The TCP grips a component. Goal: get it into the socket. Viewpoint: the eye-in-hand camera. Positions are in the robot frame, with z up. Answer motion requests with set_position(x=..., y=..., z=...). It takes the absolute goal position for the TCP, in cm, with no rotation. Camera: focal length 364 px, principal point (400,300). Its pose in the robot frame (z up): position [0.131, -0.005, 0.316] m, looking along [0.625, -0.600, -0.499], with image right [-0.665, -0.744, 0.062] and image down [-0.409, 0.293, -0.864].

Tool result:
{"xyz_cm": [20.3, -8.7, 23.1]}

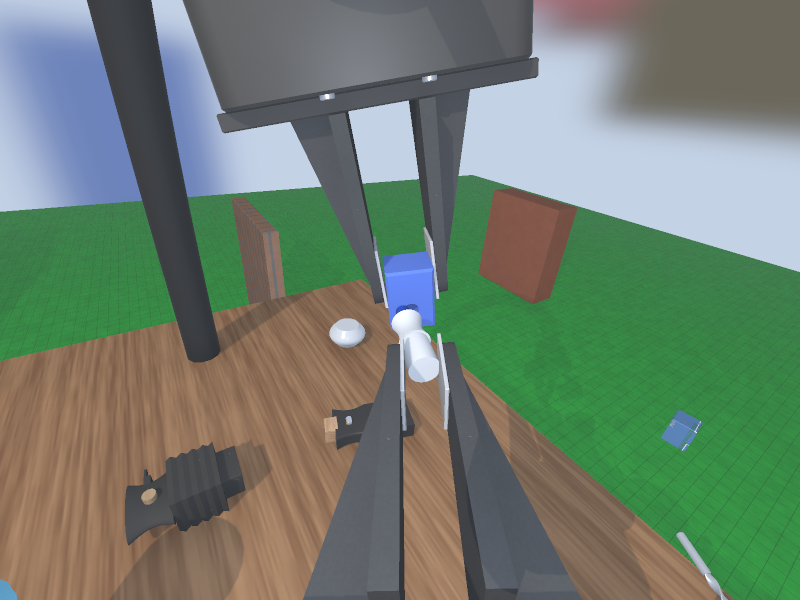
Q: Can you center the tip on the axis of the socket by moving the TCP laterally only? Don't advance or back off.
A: set_position(x=20.1, y=-9.0, z=23.1)
